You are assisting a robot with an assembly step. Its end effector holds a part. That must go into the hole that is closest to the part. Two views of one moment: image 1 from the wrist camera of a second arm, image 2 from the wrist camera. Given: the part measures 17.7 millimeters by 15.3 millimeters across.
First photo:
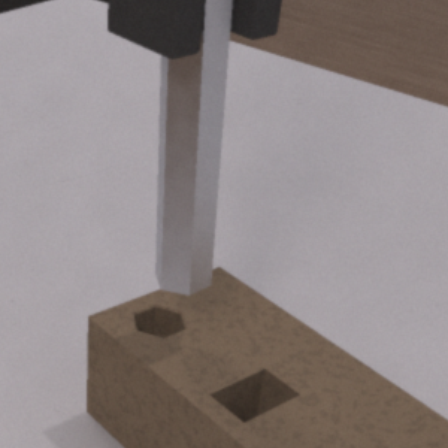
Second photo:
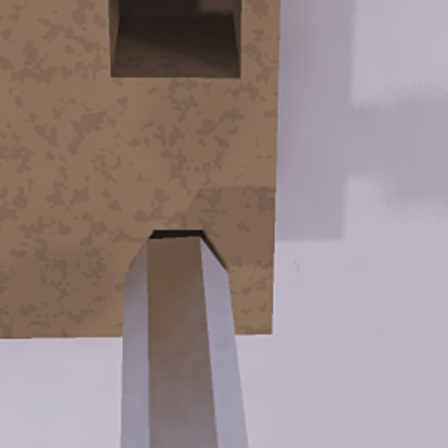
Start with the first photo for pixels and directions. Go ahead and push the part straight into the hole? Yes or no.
No. Swing the part's back end 2° right, pivoting on its leading end. Turn it 3° clockwise, as seen from its back end. Shift the part 0.61 cm left and 0.63 cm to the far side. Then guide it straight in.
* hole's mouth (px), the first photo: (159, 320)
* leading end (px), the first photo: (183, 279)
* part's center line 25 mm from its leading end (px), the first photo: (186, 203)
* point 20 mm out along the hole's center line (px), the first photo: (164, 267)
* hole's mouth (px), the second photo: (178, 268)
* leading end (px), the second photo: (176, 277)
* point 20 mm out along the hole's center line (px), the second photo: (178, 321)
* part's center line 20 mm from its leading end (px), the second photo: (179, 340)
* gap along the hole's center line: 2.00 cm
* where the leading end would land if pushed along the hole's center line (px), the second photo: (176, 226)
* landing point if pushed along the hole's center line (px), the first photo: (177, 333)
